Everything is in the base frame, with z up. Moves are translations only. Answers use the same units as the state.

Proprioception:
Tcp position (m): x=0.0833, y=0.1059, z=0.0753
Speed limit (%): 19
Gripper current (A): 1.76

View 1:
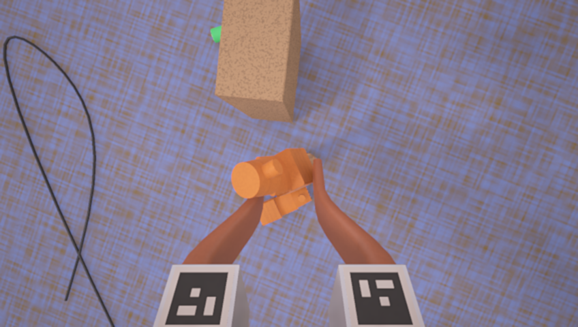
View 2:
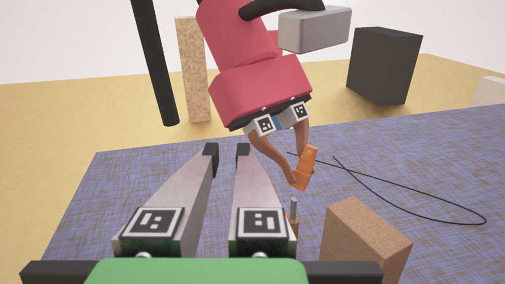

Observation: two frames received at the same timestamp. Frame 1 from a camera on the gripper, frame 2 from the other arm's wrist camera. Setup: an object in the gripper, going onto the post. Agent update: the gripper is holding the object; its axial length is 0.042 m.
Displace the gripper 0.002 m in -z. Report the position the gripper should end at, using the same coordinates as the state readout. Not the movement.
x=0.0833, y=0.1059, z=0.0733
